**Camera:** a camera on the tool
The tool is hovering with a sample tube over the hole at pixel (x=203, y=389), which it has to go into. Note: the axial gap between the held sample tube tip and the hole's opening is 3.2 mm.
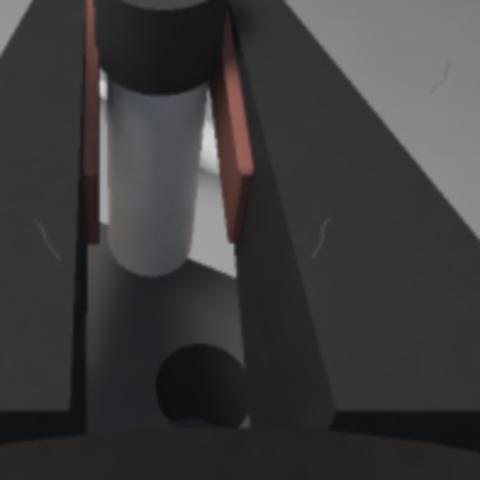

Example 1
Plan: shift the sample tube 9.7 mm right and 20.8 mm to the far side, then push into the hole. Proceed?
No. That move goes the wrong way. Move the sample tube 9.7 mm right and 20.8 mm to the near side. Then slide it straight in.
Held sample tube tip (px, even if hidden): [150, 242]
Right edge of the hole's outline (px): [252, 395]
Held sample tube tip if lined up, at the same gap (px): [205, 378]
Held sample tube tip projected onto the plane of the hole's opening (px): [149, 253]
